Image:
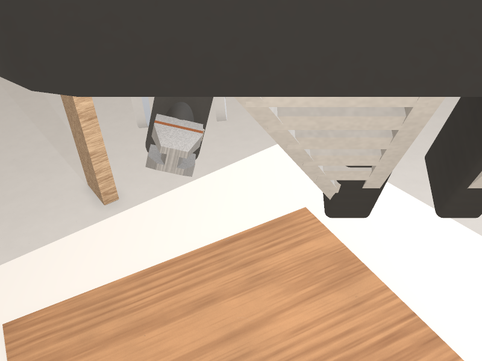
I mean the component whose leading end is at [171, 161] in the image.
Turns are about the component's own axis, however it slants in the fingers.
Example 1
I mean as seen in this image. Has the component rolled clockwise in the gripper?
Yes
